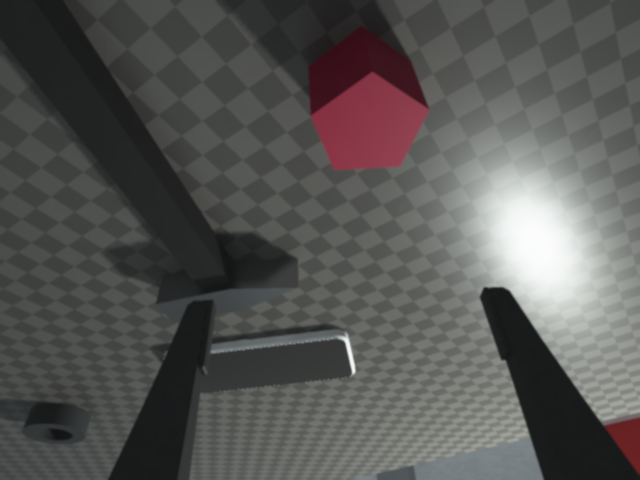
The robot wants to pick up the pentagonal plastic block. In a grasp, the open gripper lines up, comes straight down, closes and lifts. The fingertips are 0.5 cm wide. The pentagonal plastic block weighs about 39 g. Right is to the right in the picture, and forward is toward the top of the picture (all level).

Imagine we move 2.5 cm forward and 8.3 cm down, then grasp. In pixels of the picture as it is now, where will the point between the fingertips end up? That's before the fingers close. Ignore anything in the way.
[333, 85]

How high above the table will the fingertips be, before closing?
1.5 cm

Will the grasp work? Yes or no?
Yes

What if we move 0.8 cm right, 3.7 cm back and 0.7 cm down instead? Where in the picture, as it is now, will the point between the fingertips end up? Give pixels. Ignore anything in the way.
[362, 339]

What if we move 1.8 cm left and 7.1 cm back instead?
[297, 397]

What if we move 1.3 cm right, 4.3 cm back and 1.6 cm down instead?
[372, 325]

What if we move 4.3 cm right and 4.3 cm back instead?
[454, 359]

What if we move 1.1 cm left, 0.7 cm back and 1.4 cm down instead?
[312, 276]

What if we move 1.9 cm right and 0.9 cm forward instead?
[415, 278]

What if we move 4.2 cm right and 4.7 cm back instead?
[450, 364]
